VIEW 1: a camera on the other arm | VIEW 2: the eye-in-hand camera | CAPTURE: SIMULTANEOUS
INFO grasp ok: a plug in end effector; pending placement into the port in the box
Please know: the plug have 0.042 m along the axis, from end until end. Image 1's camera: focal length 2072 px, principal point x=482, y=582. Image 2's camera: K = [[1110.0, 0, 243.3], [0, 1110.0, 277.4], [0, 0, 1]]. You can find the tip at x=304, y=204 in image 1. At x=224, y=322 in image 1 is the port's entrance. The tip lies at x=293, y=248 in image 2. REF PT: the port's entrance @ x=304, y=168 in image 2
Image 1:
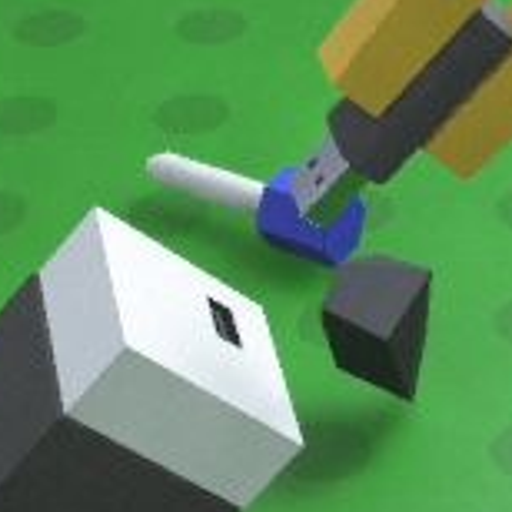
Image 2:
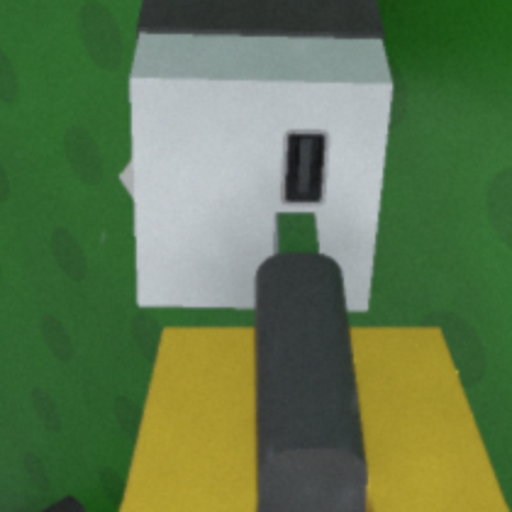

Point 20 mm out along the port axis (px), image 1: x=305, y=233
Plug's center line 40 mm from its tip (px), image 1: x=481, y=13
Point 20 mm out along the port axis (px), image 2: x=311, y=249
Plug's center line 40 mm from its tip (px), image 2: x=310, y=497
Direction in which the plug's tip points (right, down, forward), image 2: [0.00, -0.58, 0.82]
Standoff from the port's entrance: 23.1 mm
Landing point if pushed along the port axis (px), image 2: x=288, y=154
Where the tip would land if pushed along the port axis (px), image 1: x=211, y=308
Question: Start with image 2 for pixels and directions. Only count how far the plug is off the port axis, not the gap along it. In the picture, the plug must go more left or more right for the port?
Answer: More right
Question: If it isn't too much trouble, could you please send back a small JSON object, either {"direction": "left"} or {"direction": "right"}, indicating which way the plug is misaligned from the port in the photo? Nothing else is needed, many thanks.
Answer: {"direction": "left"}
